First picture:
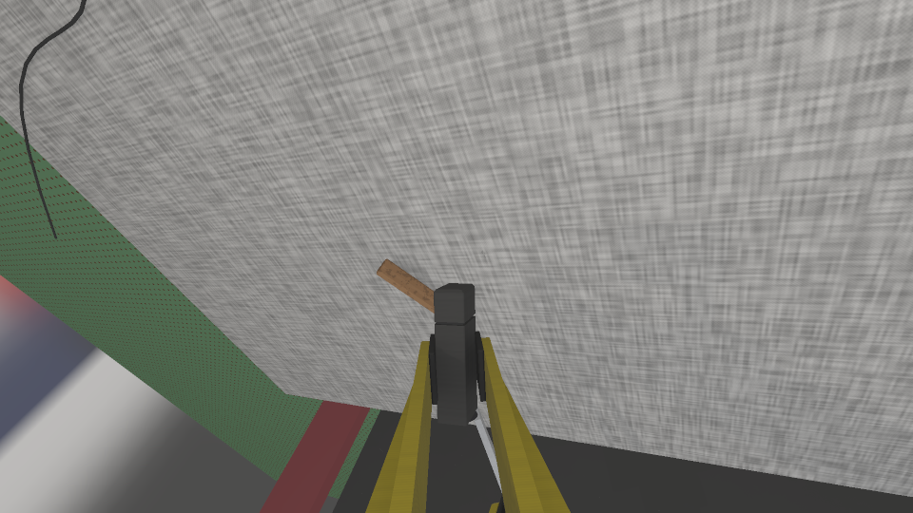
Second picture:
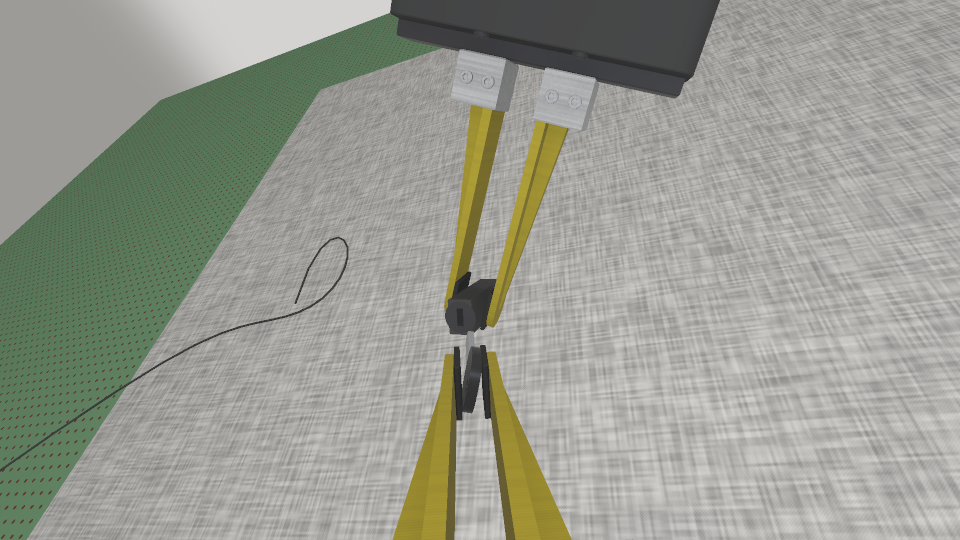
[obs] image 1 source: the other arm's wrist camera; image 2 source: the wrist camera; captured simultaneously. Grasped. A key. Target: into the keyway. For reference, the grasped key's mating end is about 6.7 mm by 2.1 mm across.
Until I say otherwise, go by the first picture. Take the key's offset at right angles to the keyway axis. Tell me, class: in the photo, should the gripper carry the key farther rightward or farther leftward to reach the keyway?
It should carry it farther leftward.
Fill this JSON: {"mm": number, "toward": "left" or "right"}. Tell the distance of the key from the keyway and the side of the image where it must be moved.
{"mm": 5, "toward": "left"}
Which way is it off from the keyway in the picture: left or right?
Right
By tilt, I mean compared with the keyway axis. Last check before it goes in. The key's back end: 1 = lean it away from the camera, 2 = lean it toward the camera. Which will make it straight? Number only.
1
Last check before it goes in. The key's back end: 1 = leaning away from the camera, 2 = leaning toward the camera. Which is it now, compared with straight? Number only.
2
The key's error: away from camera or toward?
Away from the camera.
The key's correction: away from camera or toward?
Toward the camera.
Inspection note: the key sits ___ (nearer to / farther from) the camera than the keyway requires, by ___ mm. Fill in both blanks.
Farther from, 6 mm
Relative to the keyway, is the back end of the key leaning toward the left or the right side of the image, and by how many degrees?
Toward the right side, 19 degrees
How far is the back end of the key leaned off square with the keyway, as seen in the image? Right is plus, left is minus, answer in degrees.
19°
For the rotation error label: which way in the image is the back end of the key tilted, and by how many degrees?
Right, 19°
